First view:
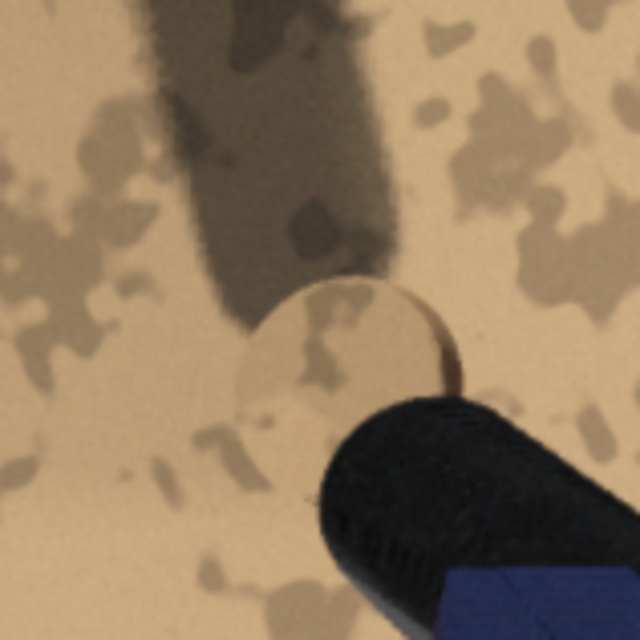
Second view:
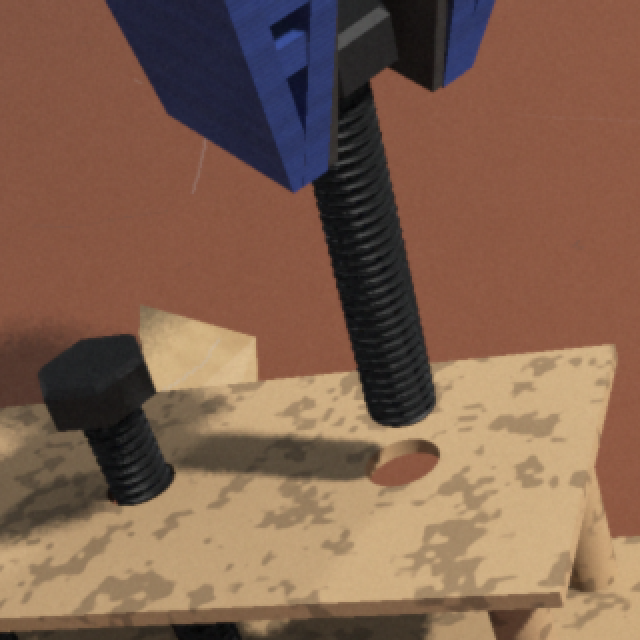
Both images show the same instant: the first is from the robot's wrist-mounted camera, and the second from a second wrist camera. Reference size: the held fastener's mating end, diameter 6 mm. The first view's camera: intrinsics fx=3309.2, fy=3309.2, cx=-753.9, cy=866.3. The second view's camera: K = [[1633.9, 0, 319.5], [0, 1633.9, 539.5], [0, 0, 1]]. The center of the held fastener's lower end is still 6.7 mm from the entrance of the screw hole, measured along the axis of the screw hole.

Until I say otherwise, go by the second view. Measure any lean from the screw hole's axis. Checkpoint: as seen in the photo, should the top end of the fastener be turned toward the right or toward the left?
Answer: left
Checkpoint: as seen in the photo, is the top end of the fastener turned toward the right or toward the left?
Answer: right
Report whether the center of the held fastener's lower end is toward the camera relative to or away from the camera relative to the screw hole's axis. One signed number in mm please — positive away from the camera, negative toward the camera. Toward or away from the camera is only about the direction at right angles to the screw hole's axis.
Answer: -2.0
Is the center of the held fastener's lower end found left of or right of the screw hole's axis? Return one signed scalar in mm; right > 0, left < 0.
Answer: 1.5
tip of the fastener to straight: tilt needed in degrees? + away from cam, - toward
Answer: -8°
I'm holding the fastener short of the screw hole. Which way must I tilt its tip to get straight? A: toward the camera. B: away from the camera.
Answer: A
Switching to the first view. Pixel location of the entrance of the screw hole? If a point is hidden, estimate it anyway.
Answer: (348, 392)
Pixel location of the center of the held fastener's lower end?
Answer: (421, 496)
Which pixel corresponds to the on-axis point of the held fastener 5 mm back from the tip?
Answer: (477, 543)
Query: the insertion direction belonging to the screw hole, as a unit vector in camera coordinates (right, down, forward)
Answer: [0.00, -0.20, 0.98]
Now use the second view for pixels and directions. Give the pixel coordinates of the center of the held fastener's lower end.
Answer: (402, 405)
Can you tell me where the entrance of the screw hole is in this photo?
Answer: (402, 462)
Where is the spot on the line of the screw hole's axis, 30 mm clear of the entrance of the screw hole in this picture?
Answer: (302, 150)
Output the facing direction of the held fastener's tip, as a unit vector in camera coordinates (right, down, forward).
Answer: [0.21, 0.69, 0.69]
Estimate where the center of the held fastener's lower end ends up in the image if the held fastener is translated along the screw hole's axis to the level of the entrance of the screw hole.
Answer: (422, 469)
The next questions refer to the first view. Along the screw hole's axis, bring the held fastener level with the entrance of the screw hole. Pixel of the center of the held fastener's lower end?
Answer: (342, 475)
